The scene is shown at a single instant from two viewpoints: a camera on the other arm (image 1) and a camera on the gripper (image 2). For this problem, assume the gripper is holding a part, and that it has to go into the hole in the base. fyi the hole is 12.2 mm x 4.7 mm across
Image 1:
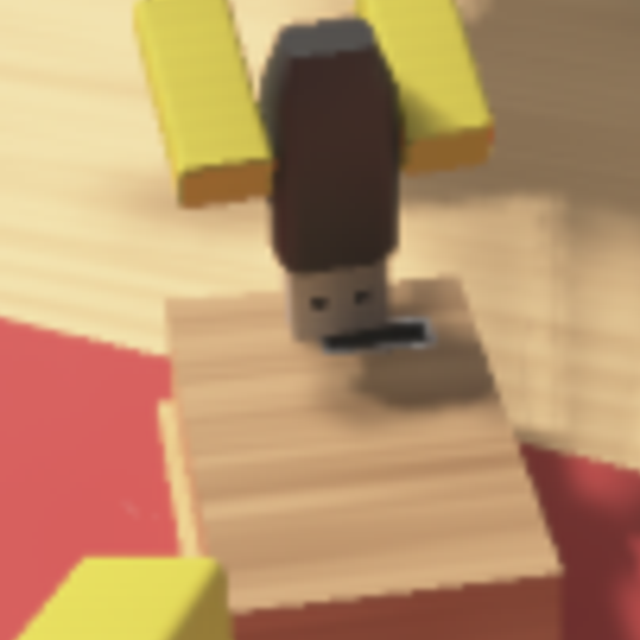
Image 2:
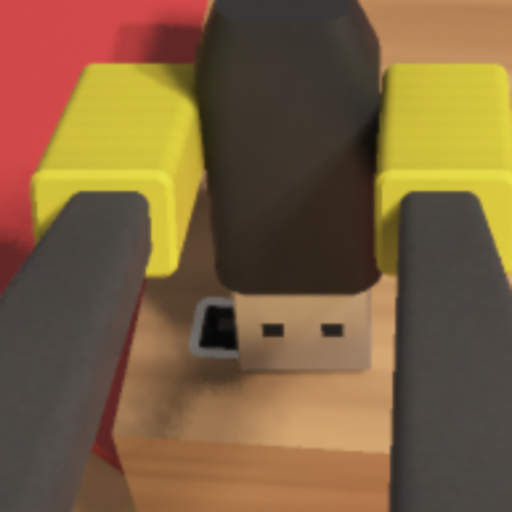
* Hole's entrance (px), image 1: (376, 336)
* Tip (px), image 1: (338, 323)
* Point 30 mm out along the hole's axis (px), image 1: (370, 115)
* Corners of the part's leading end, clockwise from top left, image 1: (285, 319), (382, 302), (391, 326), (294, 343)
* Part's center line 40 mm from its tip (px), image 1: (327, 51)
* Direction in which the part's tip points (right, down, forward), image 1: [-0.11, 0.66, 0.74]
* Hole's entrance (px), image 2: (266, 330)
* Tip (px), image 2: (306, 352)
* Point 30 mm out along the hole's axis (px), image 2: (228, 131)
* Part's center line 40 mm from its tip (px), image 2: (285, 17)
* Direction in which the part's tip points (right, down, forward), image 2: [0.00, 0.75, 0.66]
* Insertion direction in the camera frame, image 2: [0.04, 0.64, 0.77]
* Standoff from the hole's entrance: 0.7 mm
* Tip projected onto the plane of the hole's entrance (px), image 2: (307, 356)
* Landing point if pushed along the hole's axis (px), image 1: (338, 327)
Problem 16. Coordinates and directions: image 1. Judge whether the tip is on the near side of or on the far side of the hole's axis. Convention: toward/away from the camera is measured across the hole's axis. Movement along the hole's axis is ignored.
Far side
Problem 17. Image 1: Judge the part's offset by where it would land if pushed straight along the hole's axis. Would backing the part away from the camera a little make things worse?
Yes
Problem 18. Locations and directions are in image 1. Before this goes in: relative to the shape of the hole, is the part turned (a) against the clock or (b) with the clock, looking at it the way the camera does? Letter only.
a
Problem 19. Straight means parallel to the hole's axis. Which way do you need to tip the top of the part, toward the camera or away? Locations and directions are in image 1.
away
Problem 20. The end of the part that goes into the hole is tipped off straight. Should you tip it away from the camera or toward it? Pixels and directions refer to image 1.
toward
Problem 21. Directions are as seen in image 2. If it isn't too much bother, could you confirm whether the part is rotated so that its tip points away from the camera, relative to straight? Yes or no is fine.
No
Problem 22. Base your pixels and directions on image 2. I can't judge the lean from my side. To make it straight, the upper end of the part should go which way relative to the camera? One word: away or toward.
toward
